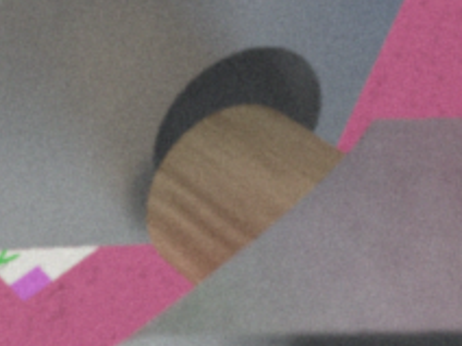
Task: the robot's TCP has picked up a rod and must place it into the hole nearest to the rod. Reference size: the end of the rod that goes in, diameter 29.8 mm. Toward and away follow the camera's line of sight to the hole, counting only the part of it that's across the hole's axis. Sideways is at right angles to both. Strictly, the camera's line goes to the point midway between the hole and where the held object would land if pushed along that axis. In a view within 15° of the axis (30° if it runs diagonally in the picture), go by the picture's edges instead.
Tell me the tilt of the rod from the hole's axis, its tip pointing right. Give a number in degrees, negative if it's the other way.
-7.2
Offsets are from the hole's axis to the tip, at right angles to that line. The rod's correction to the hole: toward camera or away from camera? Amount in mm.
Toward camera, 5.7 mm.
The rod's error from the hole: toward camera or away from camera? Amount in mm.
Away from camera, 5.7 mm.
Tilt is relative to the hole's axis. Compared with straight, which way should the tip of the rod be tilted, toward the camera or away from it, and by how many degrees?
Toward the camera, 5.3°
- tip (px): (230, 190)
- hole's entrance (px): (241, 131)
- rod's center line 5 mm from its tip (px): (248, 203)
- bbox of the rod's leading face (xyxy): [147, 104, 304, 273]
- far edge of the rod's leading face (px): (276, 233)
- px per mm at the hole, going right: 6.4
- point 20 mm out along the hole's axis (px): (313, 201)
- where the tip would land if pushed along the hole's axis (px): (222, 182)
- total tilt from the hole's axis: 9.0°
